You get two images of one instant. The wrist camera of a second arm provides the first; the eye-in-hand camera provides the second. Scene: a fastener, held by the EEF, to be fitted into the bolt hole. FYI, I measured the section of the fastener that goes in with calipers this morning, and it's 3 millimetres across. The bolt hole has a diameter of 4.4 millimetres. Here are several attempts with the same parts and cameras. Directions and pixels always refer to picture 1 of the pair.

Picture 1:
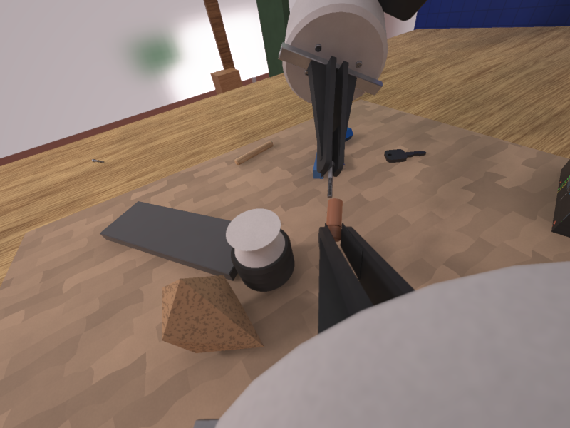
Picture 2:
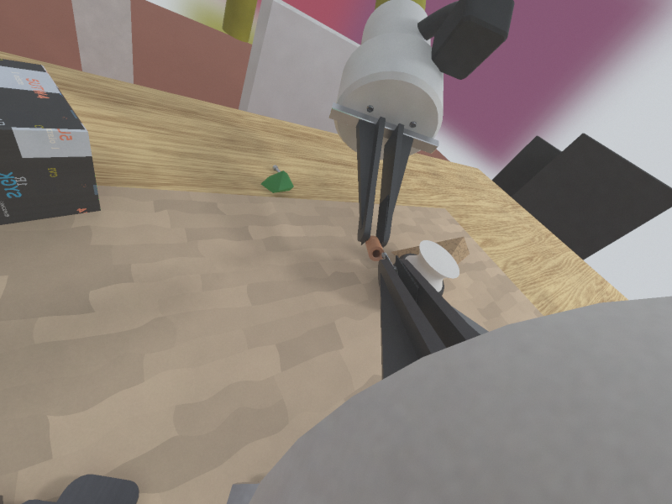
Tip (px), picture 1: [329, 197]

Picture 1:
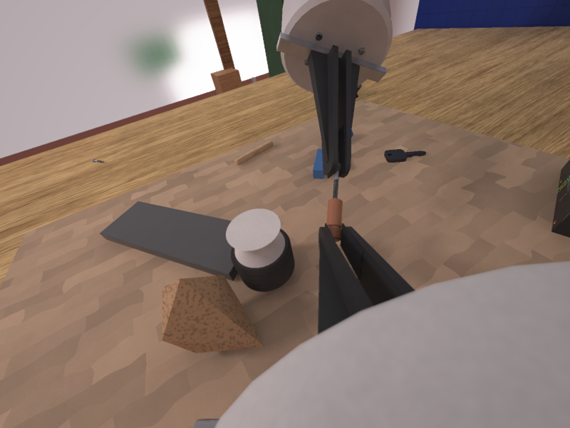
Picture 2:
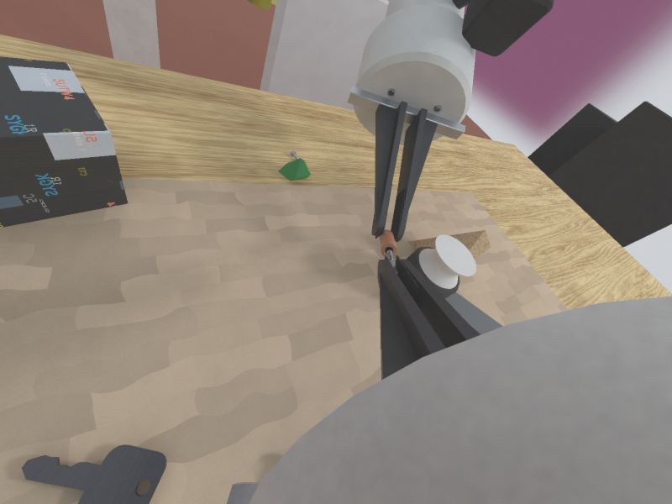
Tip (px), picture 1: [335, 198]

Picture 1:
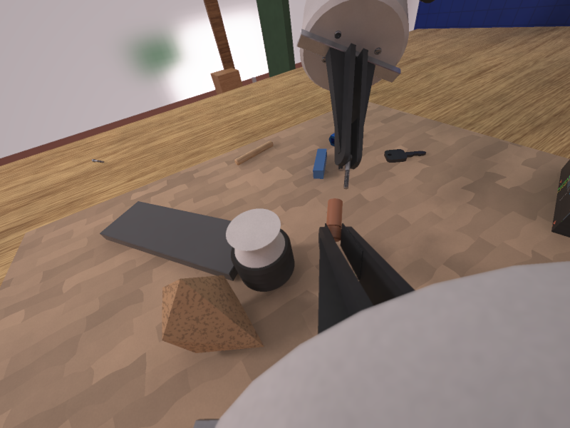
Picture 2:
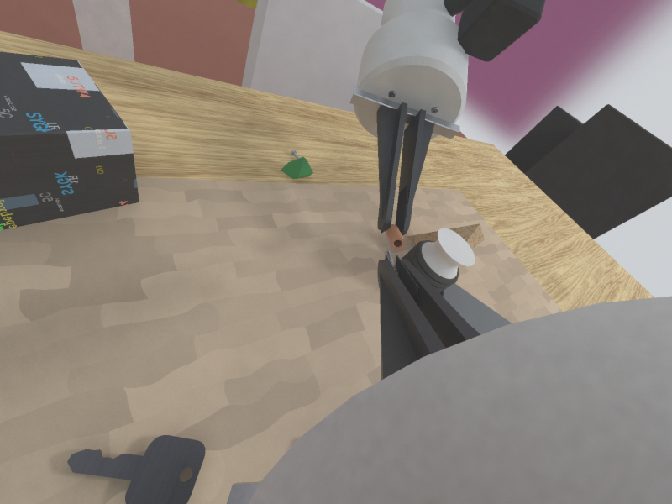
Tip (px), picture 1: [345, 188]

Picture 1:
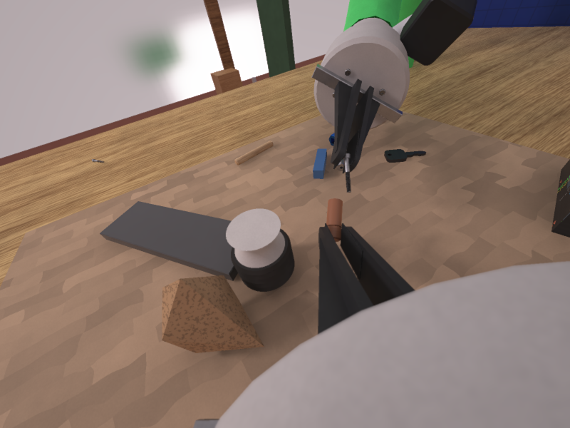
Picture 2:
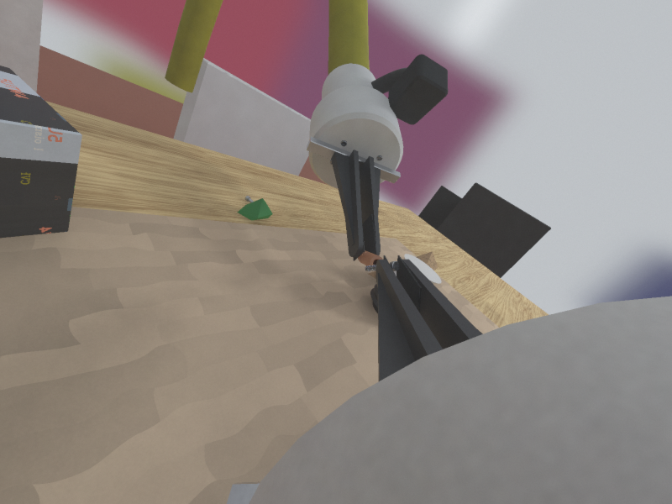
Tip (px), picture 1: [348, 192]

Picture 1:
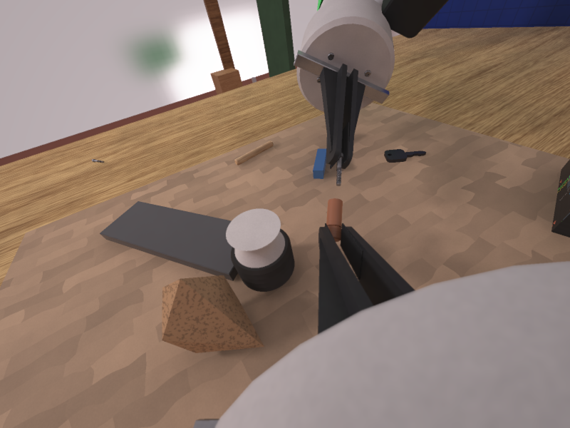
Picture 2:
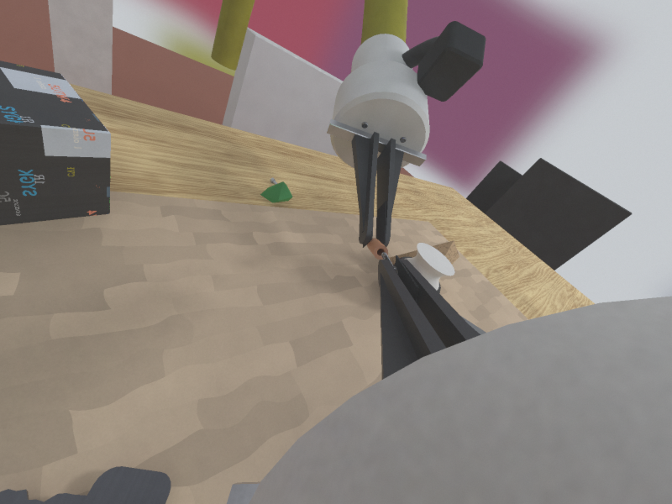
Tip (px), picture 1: [338, 185]

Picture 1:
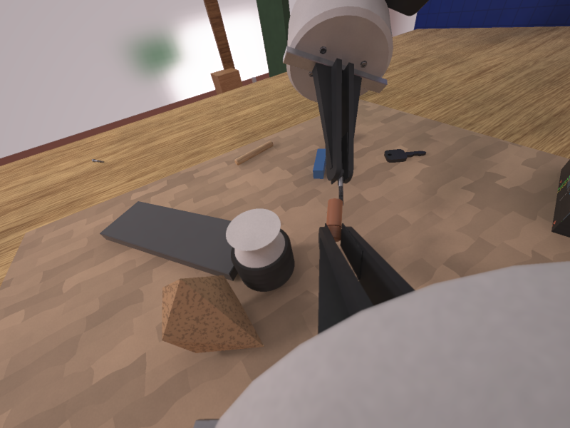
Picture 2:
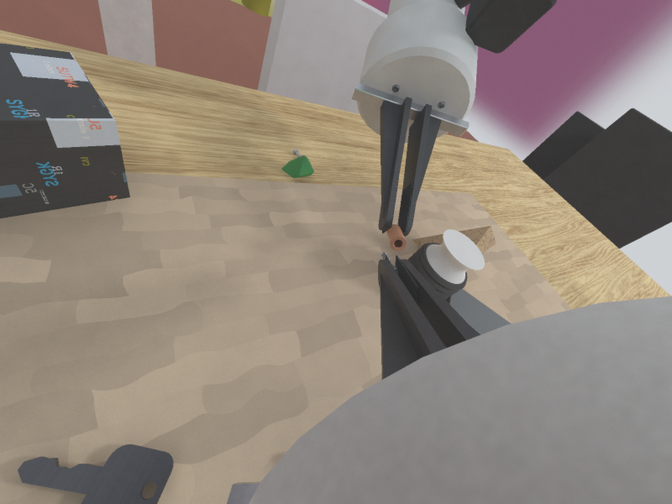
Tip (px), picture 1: [341, 205]
